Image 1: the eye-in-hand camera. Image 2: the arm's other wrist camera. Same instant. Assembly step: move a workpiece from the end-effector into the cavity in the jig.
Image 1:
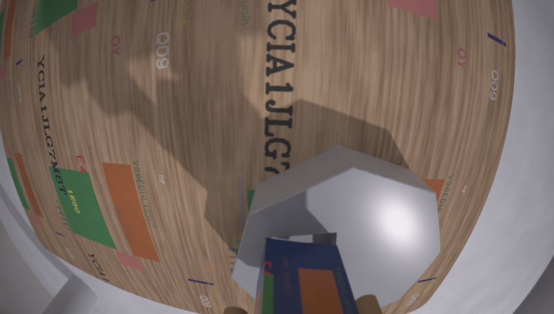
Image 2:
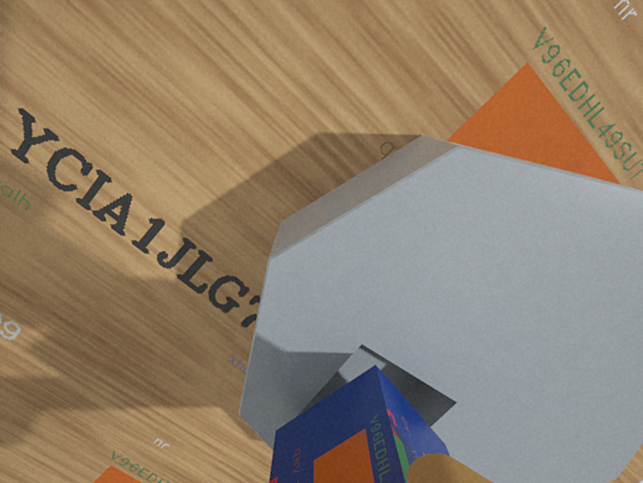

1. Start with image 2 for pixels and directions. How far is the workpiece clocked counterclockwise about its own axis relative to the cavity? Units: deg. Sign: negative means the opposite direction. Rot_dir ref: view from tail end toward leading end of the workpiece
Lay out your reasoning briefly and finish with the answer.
Across its leading end, its midline runs from (314, 466) to (411, 405)
Matched to the cavity, that would run from (326, 475) to (399, 396)
So it's rolled about 16° clockwise
Answer: -16
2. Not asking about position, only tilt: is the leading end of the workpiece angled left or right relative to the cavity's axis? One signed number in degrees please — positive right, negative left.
-1
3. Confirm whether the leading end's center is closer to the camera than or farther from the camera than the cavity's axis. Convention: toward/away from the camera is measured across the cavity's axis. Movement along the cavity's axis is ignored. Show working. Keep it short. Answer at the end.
Image 2: leading end at (361, 437), cavity at (372, 413)
Image 1: leading end at (294, 266), cavity at (302, 259)
Let g be the gap along the axis, d the offset away from image 2's camera, and s the offset to the right in image 2
s ≈ -3.0 mm
In image 2 it looks 4.0 mm out along the axis: 0.73 g + 0.69 d + 0.02 s = 4.0
In image 1 it looks -3.0 mm across the axis (right is positive): -0.71 d + 0.7 s = -3.0
Solving: g = 4.4 mm, d = 1.3 mm
Answer: Farther
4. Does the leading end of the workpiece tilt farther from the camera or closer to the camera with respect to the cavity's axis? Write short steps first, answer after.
If it were straight, the workpiece would be seen about 50° from end-on
It's seen about 46° from end-on
Its tail end leans 50 - 46 = 4° closer to the camera, so its leading end points farther from the camera
Answer: Farther
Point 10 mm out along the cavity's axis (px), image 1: (303, 279)
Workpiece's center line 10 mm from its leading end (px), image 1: (296, 287)
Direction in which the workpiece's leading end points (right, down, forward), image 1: [0.00, -0.32, 0.95]
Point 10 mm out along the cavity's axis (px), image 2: (379, 456)
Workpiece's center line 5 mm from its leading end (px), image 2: (364, 458)
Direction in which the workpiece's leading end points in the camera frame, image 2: [-0.02, -0.30, 0.95]
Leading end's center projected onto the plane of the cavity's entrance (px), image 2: (359, 419)
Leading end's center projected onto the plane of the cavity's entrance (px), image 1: (294, 258)
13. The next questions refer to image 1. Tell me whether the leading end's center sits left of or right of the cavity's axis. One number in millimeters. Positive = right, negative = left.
-3.0
